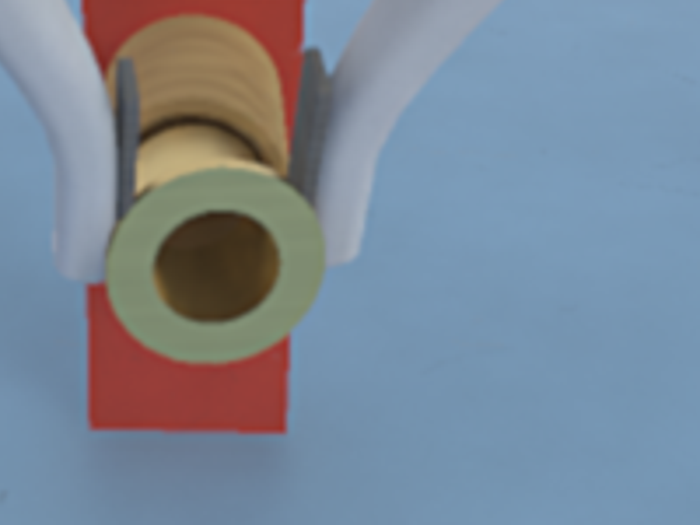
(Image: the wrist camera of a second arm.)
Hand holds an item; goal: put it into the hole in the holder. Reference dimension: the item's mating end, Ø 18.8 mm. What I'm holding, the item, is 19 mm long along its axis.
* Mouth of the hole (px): [190, 190]
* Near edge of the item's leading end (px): [191, 126]
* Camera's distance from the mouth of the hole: 20.9 cm
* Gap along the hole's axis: 0.16 cm
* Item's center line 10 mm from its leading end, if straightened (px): [190, 232]
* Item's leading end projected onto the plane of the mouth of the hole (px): [190, 189]
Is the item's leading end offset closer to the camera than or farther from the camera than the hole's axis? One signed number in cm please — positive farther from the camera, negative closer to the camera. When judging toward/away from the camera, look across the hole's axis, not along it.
-0.01
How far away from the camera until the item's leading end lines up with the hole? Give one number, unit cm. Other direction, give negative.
0.01
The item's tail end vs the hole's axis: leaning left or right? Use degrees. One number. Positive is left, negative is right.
-9
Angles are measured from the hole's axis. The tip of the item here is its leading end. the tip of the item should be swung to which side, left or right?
right
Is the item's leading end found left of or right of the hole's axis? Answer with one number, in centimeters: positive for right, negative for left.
0.00
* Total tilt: 9°
